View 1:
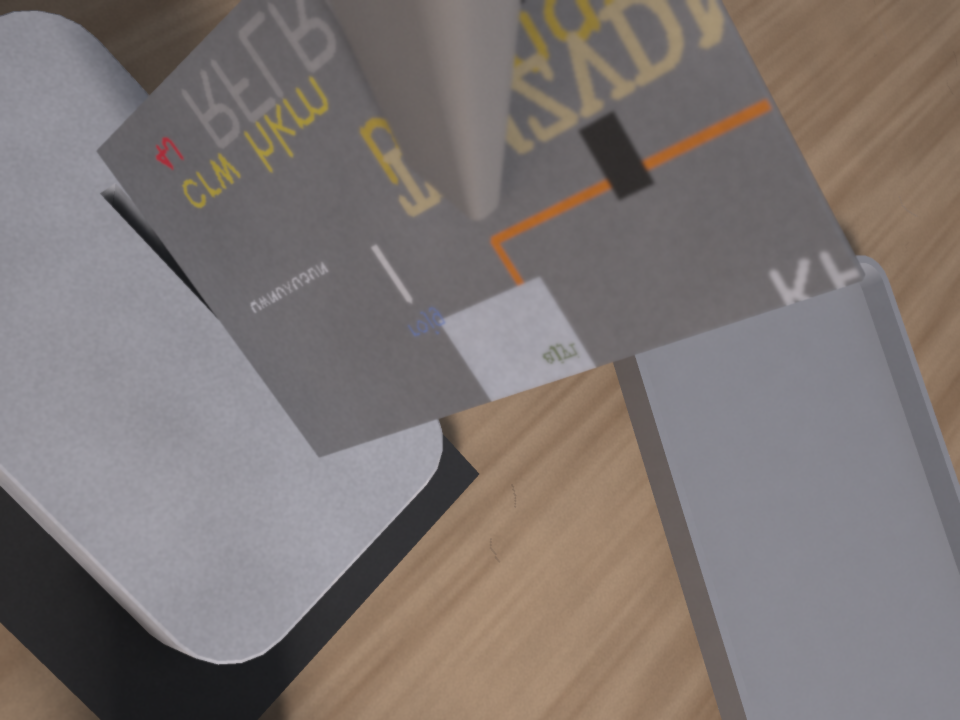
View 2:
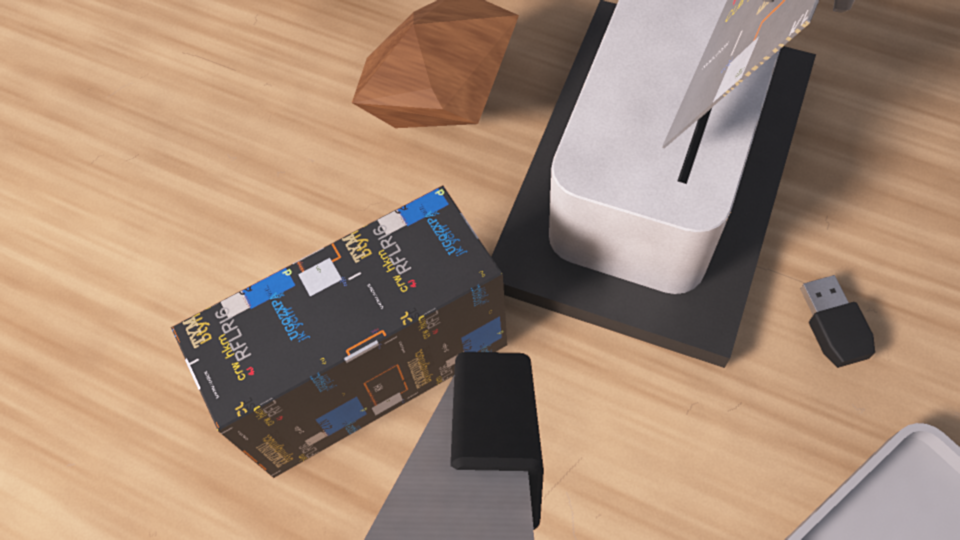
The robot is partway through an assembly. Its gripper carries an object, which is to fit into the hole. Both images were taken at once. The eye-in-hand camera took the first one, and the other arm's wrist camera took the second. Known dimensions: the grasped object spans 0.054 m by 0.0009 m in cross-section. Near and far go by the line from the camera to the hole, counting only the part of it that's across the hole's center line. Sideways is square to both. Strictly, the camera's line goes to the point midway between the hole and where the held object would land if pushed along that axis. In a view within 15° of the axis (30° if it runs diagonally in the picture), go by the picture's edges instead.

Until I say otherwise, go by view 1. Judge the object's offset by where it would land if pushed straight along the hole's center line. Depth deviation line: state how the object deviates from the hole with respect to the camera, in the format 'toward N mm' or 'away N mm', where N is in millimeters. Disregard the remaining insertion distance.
toward 6 mm

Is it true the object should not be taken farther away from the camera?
No

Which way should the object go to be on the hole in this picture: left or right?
right

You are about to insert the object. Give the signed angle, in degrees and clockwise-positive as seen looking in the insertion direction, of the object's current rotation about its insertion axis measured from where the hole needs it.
+3°

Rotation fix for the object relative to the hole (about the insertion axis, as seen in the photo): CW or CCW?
CCW

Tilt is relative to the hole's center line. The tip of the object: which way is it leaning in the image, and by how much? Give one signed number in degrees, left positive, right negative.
15°

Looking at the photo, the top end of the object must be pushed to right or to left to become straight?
left

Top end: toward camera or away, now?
away

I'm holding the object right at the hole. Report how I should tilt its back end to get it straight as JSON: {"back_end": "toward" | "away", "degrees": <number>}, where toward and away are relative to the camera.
{"back_end": "toward", "degrees": 12}
